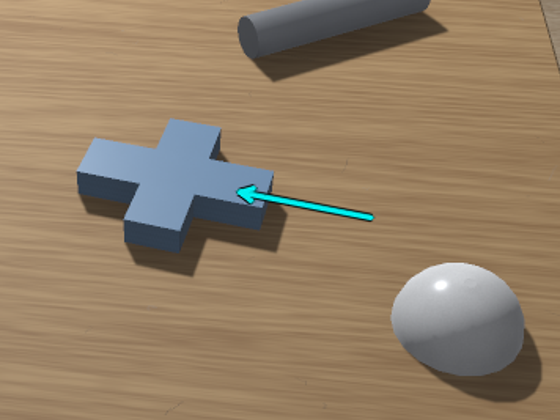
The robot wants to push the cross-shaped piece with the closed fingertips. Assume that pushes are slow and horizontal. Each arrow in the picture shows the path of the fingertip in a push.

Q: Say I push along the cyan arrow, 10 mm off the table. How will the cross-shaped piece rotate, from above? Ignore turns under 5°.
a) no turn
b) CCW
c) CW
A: a

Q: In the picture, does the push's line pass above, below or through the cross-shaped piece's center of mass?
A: Through it

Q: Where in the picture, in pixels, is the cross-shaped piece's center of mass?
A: [174, 182]
